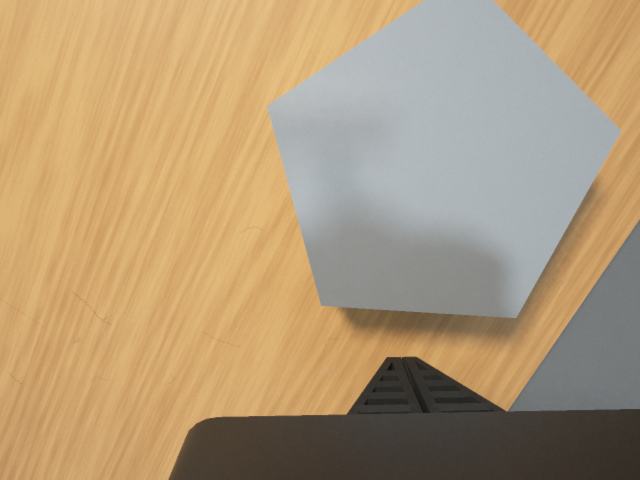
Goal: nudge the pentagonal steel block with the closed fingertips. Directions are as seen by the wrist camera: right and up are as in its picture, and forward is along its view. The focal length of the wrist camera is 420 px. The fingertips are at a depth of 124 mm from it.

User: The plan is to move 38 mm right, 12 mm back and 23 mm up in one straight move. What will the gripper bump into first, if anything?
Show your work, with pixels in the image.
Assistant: Path of the gripper's tip: (400, 373) to (553, 302)
Height above the table: 10 mm to 17 mm
After 30 mm, a finger hits the pentagonal steel block at (516, 317).
Answer: The pentagonal steel block
